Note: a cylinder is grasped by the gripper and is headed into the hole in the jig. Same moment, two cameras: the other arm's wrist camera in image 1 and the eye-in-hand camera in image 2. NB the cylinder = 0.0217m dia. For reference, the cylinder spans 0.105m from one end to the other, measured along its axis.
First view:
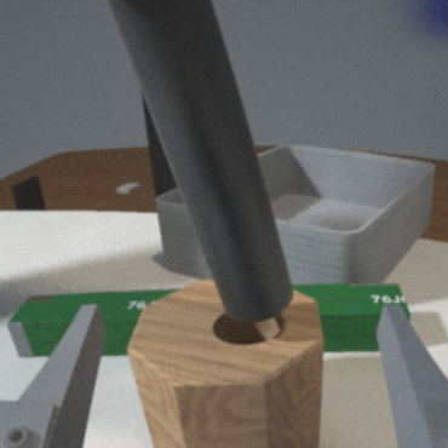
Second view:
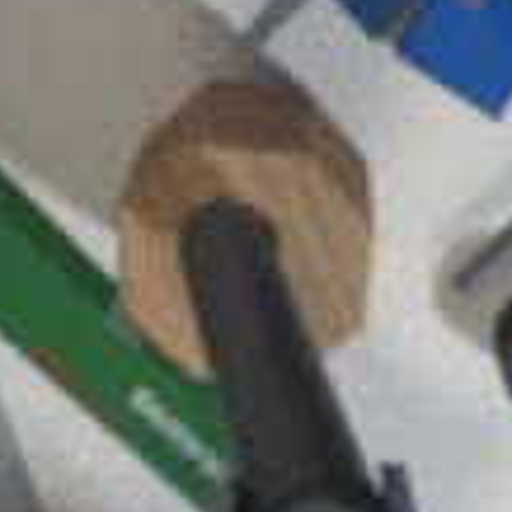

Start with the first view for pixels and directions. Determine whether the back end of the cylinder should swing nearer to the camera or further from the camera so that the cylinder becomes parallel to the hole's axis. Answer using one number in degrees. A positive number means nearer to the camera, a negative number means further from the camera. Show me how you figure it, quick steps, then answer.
If it were straight, the cylinder would be seen about 59° from end-on
It's seen about 53° from end-on
Its back end leans 59 - 53 = 6° nearer to the camera, so its tip points further from the camera
Answer: -6

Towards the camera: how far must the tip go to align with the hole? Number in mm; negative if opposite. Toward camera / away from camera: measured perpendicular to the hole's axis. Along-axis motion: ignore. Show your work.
The first view: tip at [260, 303], hole at [246, 325]
The second view: tip at [221, 242], hole at [234, 245]
Let g be the gap along the axis, d the offset away from the first view's camera, and s the offset to the right in the first view
s ≈ 4.6 mm
In the first view it looks 6.3 mm out along the axis: 0.84 g + 0.55 d - 0.01 s = 6.3
In the second view it looks -2.9 mm across the axis (right is positive): -0.57 d - 0.82 s = -2.9
Solving: g = 8.6 mm, d = -1.5 mm
Answer: -1.5

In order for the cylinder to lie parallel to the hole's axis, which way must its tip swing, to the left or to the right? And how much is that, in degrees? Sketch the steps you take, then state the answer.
Tip at [260, 303]
50 mm back along its center line: [211, 152]
If it were straight, that would be at [249, 139]
The difference has a component of 38.8 px to the left
At about 3.95 px/mm, that's 38.8 / 3.95 = 9.8 mm
Its back end leans asin(9.8 / 50) = 11° that way, so its tip points to the right
Answer: left, 11°

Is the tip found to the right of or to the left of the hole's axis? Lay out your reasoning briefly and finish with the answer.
Tip at [260, 303], hole at [246, 325]
Gap along the axis ≈ 8.6 mm
Pushed straight in, it lands at [261, 327]
Its miss has a component of 14.7 px to the right
Scale that way ≈ 3.16 px/mm
Offset = 14.7 / 3.16 = 4.7 mm
Answer: right
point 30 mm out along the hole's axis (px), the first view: [239, 237]
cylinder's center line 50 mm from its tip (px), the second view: [262, 357]
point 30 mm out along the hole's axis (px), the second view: [225, 302]
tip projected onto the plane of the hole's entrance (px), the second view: [224, 227]
